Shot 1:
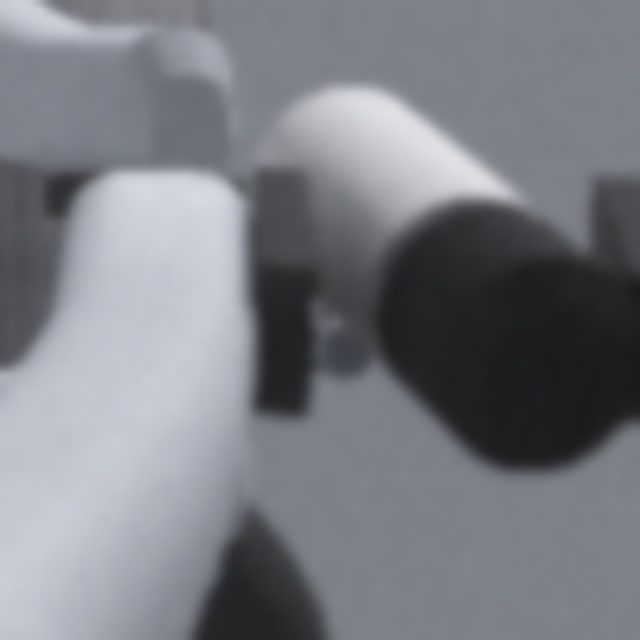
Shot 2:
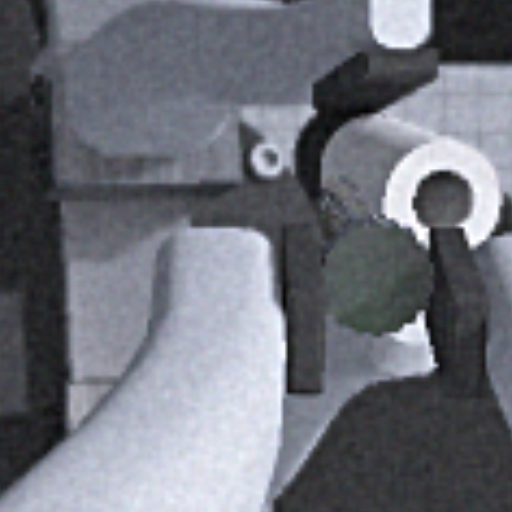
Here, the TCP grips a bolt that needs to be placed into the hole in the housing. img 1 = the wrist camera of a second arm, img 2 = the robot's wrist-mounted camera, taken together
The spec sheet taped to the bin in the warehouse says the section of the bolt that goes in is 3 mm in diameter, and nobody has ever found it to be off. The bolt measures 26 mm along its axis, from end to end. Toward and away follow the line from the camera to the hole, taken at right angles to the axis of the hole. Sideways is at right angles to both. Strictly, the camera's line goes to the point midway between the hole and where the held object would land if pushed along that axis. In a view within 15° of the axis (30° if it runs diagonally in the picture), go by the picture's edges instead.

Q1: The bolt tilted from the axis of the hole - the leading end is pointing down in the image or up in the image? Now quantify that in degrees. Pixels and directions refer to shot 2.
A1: up, 7°
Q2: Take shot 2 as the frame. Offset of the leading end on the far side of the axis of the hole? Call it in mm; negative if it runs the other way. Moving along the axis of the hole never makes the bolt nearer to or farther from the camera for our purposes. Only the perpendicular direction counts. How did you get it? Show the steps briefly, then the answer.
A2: Leading end at (337, 194), hole at (442, 201)
Gap along the axis ≈ 0.4 mm
Pushed straight in, it lands at (336, 193)
Its miss has a component of 99.4 px towards the camera
Scale that way ≈ 13.05 px/mm
Offset = 99.4 / 13.05 = 7.6 mm
Final answer: -7.6
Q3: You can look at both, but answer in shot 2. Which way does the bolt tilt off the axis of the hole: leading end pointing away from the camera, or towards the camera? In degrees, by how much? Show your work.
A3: Leading end at (337, 194)
20 mm back along its center line: (366, 257)
If it were straight, that would be at (421, 237)
The difference has a component of 38.8 px towards the camera
At about 14.78 px/mm, that's 38.8 / 14.78 = 2.6 mm
Its back end leans asin(2.6 / 20) = 7° that way, so its leading end points away from the camera
Final answer: away, 7°
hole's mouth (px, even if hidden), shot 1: (342, 184)
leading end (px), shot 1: (349, 349)
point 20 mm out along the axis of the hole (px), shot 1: (229, 81)
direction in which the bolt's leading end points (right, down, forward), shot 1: [0.31, 0.12, -0.94]
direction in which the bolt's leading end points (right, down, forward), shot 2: [-0.05, -0.28, 0.96]
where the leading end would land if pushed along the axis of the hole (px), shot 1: (351, 351)
